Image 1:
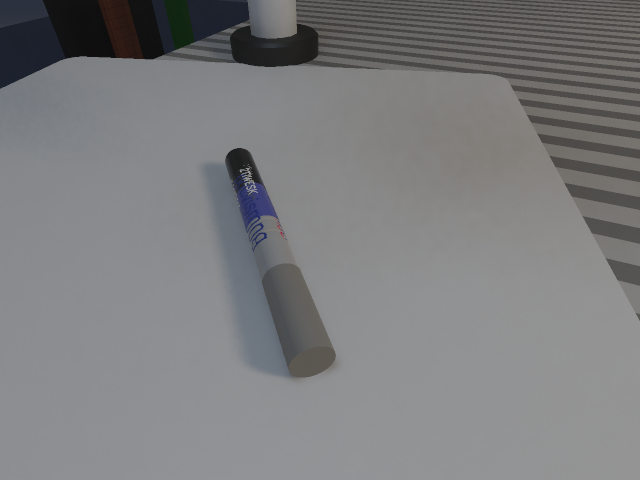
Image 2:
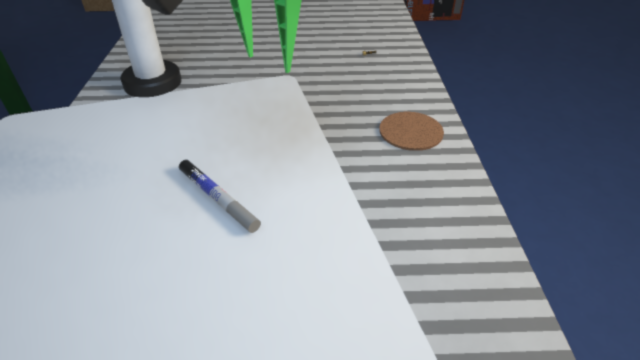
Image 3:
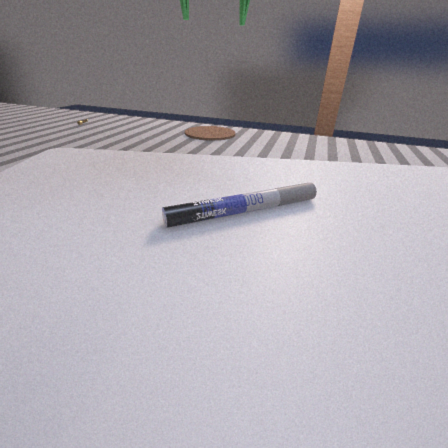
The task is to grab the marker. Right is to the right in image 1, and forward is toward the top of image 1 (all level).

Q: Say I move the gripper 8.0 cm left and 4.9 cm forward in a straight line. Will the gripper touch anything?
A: No.
